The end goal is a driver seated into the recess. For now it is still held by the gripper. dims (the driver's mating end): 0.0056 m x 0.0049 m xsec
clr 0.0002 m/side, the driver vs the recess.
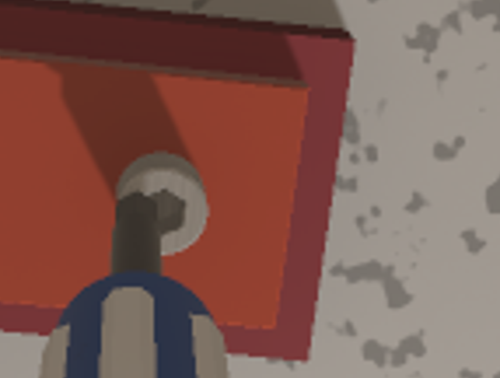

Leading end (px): [136, 211]
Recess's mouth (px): [162, 212]
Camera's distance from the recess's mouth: 20.9 cm
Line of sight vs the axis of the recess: 16°
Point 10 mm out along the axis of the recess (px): [164, 236]
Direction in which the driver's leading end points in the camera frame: [0.03, -0.29, 0.96]
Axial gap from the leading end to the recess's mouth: 1.1 mm
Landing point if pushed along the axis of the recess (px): [136, 209]
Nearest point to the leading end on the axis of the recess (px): [162, 214]
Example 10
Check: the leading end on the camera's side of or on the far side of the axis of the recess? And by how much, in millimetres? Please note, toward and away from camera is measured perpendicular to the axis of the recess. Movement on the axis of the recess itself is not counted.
Camera's side, 0.6 mm
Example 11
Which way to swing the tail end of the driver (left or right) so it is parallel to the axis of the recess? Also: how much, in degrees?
Right, 1°
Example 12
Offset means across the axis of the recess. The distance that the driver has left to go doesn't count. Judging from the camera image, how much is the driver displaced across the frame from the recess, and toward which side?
3.1 mm toward the left
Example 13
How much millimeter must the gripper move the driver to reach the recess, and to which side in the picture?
3.1 mm to the right
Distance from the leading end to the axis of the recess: 3.2 mm
